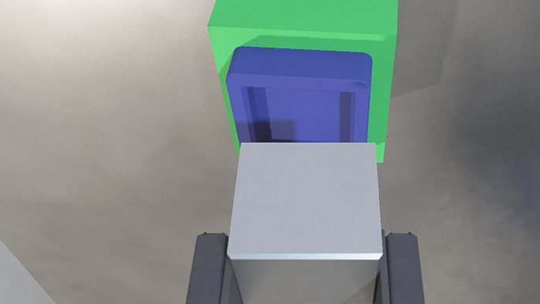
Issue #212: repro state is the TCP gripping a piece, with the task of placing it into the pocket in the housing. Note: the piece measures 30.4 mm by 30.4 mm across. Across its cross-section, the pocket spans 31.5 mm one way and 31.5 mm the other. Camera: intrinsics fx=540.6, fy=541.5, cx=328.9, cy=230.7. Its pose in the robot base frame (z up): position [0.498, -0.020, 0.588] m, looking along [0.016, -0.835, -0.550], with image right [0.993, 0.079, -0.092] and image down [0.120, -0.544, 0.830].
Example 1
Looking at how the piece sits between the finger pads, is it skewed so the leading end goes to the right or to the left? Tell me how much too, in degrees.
0 deg

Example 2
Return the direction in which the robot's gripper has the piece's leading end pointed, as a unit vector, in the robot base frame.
[-0.09, -0.03, -1.00]

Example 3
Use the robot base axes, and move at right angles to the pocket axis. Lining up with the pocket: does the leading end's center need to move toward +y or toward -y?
-y

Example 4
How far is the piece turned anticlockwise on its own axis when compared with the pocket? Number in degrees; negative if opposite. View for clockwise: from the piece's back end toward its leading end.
-1

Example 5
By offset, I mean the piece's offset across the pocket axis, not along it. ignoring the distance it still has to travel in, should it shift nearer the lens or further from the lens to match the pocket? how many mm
further from the lens, 21.6 mm

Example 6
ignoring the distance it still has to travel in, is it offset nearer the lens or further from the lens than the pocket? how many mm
nearer the lens, 21.6 mm

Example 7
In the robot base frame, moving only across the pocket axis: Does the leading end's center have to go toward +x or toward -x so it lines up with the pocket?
-x

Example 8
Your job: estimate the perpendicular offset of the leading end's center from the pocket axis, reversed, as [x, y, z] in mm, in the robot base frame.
[-6.2, -21.3, 0.0]

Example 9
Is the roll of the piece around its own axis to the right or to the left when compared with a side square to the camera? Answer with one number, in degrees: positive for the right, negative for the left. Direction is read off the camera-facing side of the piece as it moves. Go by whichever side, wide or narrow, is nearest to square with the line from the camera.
-3

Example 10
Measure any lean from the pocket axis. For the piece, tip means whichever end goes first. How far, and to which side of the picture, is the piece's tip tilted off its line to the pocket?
5° to the left

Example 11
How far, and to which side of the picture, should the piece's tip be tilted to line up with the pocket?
5° to the right

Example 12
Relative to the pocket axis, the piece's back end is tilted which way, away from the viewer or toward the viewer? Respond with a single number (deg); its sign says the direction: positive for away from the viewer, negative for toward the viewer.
-2

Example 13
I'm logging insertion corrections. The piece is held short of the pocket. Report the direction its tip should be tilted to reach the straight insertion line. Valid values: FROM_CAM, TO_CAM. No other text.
TO_CAM

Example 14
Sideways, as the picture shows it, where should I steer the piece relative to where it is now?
Further left

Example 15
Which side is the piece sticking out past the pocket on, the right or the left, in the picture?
right

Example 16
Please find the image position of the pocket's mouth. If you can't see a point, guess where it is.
(300, 130)

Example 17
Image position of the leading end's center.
(310, 183)

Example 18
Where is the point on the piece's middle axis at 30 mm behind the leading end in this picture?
(307, 289)

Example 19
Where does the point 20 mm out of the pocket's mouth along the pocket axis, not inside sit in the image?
(292, 179)

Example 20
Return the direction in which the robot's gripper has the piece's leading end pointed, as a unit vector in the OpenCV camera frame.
[0.00, -0.82, 0.57]

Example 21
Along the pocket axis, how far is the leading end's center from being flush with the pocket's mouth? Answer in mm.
37.4 mm

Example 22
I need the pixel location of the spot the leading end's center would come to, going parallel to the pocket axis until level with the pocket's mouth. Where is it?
(324, 81)
